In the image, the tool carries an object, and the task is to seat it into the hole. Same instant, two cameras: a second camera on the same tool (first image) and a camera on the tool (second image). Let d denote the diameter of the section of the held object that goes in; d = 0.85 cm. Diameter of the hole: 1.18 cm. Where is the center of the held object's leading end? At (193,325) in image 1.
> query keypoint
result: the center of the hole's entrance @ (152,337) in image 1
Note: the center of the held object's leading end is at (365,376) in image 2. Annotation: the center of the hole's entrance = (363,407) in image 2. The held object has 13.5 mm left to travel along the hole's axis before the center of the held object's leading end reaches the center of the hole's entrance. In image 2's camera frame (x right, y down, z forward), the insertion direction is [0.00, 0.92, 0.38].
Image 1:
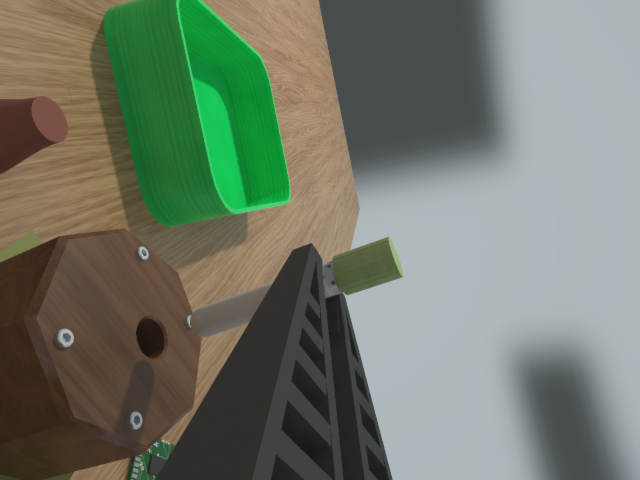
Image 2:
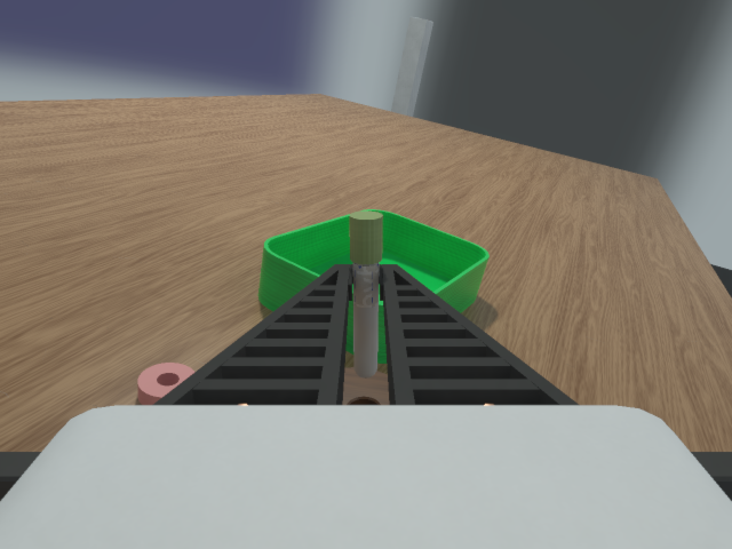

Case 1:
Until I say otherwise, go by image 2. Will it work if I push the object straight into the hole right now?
Yes. It's lined up and straight, so guide it straight in.
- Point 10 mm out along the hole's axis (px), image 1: (181,327)
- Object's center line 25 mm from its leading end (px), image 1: (271,299)
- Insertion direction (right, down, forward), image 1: [-0.91, 0.33, 0.26]
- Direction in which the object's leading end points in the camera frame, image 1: [-0.91, 0.33, 0.26]
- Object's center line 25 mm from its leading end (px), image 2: (365,314)
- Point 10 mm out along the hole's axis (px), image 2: (363,384)
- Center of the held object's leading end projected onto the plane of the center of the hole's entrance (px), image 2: (365,407)
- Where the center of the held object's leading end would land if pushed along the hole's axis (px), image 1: (154,338)
